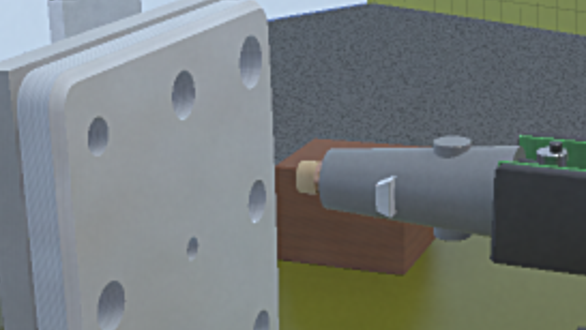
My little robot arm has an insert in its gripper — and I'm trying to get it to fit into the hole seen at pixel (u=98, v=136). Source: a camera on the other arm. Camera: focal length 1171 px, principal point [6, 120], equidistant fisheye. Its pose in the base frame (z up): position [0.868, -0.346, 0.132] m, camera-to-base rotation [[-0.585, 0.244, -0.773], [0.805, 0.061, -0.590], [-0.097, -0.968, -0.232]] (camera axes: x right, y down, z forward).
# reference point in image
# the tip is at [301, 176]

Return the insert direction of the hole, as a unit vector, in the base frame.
[0.00, -1.00, 0.00]
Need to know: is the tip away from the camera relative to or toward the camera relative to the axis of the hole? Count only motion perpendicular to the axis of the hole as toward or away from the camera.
Away
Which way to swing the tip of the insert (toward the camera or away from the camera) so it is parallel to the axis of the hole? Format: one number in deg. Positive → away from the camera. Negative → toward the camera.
-1
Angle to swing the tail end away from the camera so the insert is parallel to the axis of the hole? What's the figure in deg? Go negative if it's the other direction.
1
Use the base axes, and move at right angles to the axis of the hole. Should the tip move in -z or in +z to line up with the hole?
+z
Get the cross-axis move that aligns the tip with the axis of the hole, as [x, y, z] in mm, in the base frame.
[29.5, 0.0, 13.7]
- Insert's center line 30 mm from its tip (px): [457, 188]
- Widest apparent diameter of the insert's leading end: 32 px
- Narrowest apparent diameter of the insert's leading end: 12 px
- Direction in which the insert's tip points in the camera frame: [-0.80, -0.05, 0.60]
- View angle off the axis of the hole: 58°
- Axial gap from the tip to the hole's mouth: 24.9 mm
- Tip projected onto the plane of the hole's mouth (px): [183, 165]
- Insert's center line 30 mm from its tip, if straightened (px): [458, 190]
